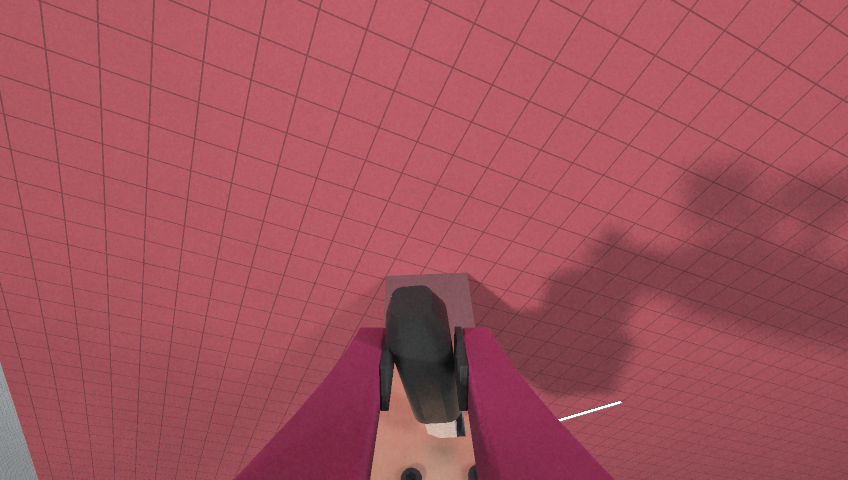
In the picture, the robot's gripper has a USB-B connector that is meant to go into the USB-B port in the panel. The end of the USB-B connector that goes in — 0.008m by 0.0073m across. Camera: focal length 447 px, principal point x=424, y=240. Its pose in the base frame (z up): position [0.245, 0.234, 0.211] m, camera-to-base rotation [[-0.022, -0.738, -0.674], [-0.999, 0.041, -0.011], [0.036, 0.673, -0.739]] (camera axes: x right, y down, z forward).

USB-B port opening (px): x=450, y=422
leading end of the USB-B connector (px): x=442, y=422
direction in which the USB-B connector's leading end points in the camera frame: [0.13, 0.69, 0.71]
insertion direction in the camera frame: [0.02, 0.74, 0.67]
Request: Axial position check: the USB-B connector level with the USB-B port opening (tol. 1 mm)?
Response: no
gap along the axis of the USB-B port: 8 mm
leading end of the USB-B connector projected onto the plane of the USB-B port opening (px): x=442, y=436
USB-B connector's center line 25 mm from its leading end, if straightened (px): x=442, y=369
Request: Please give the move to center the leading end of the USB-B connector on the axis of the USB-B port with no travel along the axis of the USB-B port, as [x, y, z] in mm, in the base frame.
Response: [0.0, -2.6, -3.9]
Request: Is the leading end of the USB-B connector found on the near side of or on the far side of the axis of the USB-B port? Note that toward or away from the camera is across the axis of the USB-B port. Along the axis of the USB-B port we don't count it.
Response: near side
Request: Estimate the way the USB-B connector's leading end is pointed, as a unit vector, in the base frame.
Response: [-0.99, -0.11, -0.05]
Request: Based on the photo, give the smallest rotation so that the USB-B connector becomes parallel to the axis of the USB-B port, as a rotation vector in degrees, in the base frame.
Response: [0, 3, -6]
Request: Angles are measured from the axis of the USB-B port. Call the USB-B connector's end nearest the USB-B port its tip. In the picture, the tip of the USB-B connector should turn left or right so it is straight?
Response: left
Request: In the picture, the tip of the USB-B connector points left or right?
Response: right
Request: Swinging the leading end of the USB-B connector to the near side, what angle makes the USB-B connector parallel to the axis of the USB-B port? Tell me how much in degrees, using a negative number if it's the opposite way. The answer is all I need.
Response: 3.7
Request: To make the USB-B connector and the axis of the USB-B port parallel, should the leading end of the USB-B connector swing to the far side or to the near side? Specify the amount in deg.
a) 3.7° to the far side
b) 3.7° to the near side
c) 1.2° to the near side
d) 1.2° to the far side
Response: b
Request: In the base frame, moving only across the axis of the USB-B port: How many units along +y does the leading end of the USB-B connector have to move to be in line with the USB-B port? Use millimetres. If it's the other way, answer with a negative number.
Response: -3
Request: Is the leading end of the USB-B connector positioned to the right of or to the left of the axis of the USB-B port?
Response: left
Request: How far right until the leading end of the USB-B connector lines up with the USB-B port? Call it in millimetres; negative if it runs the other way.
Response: 2
